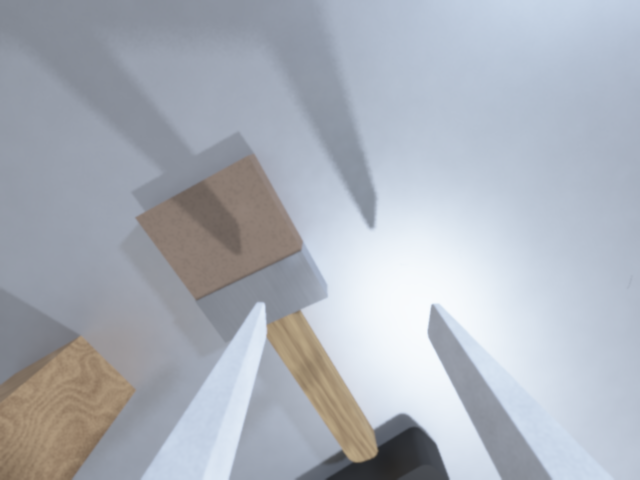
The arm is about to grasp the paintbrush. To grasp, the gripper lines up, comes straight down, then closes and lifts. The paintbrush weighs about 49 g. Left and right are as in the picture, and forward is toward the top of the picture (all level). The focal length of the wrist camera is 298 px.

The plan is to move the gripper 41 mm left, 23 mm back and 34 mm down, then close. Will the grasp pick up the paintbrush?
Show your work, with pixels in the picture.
Open fingertips: (199, 317) and (319, 318)
Their height above the table: 6 mm
Way in: clear.
The fingers overlap it by 7 mm from their tips.
Width at the pads: 48 mm
Once gripped, the pads press on it about 20° from head-on.
Weight: about 49 g
Center of mass: (274, 308), 8 mm horizontally from the middle of where it's gripped
The pads can hold that.
Answer: Yes

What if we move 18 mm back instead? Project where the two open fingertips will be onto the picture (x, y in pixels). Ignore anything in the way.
(268, 357) and (423, 357)

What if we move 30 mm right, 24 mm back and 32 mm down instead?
(339, 321) and (460, 321)

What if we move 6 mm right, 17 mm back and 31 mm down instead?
(290, 310) and (414, 311)

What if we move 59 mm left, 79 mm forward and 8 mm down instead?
(61, 82) and (258, 82)

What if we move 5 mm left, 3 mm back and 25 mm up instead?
(234, 376) and (439, 376)
